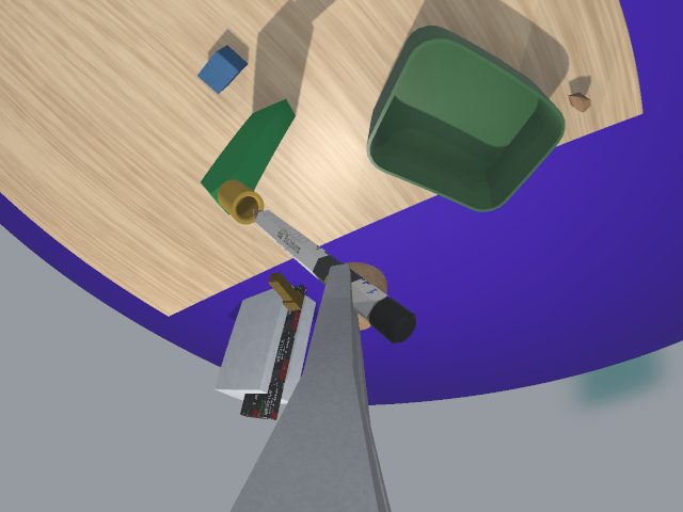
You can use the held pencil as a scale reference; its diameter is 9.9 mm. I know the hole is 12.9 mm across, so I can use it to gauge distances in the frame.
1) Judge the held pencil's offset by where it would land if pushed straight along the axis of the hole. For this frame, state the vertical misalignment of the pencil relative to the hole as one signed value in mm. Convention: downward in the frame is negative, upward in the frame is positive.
+1.2 mm
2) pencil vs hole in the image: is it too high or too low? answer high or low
high
